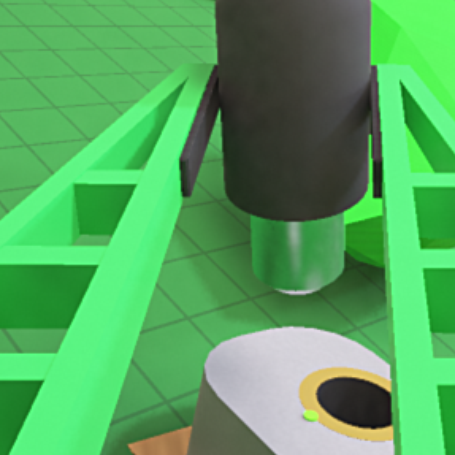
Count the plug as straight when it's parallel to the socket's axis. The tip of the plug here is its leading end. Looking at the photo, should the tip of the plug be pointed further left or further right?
It should be pointed further left.

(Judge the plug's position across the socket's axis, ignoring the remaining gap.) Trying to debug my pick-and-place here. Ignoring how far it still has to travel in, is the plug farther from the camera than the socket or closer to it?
Closer

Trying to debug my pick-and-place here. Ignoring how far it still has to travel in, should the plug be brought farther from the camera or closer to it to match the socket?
Farther

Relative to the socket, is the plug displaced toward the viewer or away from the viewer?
Toward the viewer

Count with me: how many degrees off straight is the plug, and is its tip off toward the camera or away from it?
12 degrees, away from the camera.

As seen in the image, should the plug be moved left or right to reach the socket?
Right

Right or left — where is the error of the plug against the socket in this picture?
Left

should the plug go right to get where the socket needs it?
yes
